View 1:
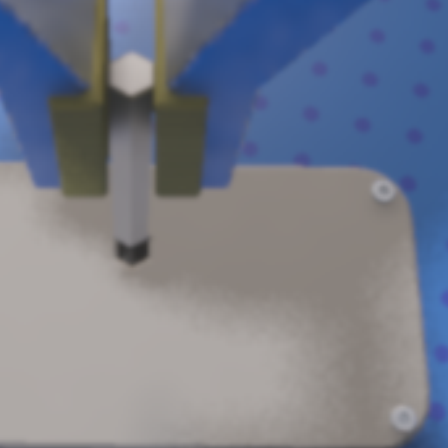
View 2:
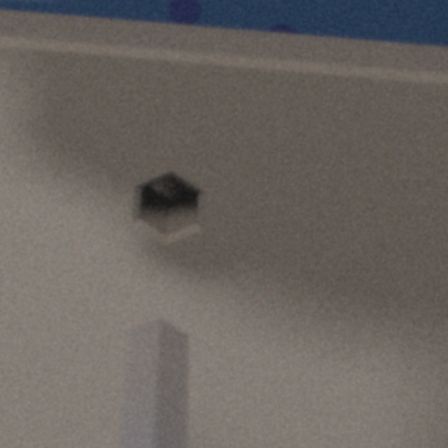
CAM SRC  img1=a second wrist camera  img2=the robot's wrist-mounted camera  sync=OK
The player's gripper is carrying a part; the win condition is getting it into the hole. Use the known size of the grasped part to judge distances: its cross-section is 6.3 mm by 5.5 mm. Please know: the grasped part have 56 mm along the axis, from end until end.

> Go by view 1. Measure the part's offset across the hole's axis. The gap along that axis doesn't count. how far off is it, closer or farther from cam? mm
closer, 4 mm
